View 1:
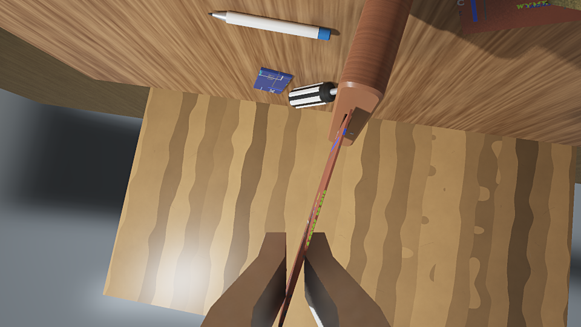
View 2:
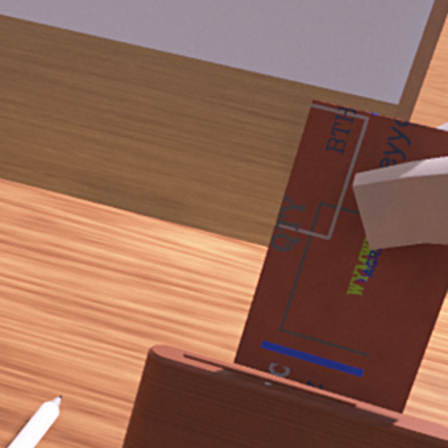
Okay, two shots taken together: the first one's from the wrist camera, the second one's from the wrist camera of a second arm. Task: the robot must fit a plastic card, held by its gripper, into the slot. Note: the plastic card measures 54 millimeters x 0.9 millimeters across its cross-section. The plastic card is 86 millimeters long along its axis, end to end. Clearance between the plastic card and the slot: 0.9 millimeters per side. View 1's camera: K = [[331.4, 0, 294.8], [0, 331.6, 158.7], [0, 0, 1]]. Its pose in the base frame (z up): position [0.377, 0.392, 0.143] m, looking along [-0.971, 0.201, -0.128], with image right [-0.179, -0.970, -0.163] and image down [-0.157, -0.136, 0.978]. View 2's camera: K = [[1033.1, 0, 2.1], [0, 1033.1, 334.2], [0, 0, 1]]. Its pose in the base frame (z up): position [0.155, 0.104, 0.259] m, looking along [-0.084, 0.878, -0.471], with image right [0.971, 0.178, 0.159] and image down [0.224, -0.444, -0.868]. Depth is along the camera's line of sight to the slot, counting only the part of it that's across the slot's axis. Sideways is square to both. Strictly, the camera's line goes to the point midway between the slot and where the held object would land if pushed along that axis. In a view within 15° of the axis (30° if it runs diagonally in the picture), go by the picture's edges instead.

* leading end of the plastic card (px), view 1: x=342, y=125
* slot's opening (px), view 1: x=342, y=130
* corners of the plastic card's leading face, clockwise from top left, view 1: x=350, y=109, x=352, y=110, x=337, y=136, x=335, y=135
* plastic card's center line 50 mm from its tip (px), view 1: x=308, y=230
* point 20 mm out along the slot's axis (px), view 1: x=330, y=167
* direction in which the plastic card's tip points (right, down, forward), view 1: [0.32, -0.94, 0.11]
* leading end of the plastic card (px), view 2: x=316, y=387
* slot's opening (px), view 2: x=268, y=380
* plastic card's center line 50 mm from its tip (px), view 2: x=366, y=238
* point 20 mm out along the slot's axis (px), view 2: x=286, y=322
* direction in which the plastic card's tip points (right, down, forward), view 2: [-0.20, 0.92, 0.33]
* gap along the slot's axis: 1.6 mm
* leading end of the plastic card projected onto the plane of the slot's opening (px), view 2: x=314, y=392
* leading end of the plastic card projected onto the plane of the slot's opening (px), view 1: x=343, y=122
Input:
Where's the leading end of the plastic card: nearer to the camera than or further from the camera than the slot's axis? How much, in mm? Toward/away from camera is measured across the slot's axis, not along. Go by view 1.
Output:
nearer, 14.9 mm
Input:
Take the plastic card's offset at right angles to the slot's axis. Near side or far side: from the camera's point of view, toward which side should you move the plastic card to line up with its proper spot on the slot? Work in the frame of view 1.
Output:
Far side
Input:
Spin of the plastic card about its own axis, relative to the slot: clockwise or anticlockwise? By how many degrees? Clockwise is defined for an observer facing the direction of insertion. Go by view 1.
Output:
clockwise, 2.2°
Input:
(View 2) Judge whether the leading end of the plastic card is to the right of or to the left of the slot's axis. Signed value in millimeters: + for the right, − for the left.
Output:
14.8
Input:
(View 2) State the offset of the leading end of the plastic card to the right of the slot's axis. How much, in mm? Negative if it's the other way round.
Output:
14.8
